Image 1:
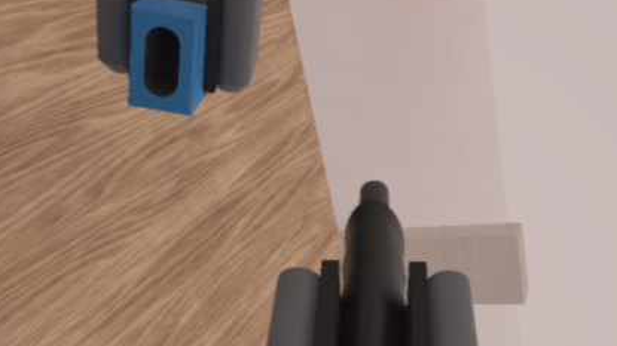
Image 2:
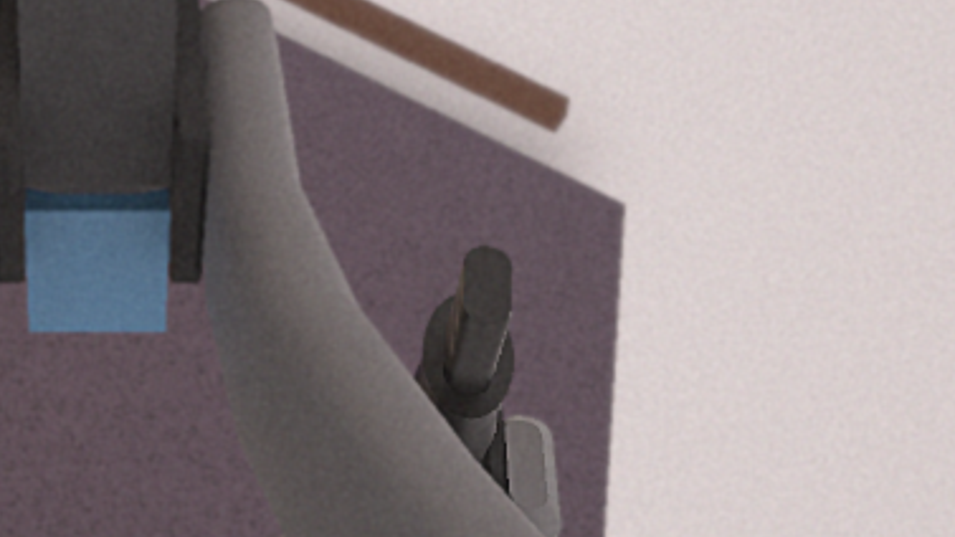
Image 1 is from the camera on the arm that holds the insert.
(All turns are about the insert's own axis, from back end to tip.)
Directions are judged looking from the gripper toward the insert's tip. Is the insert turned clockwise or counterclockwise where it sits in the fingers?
Counterclockwise
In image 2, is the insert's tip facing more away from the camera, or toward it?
Toward
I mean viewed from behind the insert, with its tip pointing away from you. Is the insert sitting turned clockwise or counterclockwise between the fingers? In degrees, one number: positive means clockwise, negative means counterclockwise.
-4
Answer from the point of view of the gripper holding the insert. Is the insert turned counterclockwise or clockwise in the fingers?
Counterclockwise
